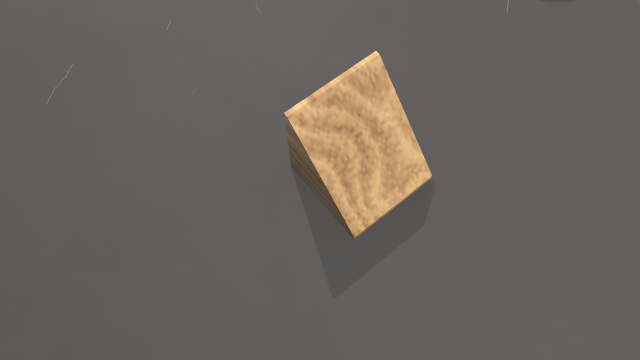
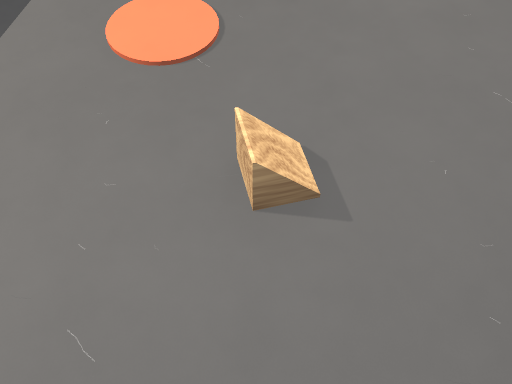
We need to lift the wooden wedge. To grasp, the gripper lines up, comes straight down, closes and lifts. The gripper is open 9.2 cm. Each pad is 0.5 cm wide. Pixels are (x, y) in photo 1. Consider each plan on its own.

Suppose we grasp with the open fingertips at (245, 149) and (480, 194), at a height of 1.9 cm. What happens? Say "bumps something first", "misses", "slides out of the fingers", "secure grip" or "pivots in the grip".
slides out of the fingers

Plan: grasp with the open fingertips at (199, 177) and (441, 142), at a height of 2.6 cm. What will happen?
It slips out as the fingers close.
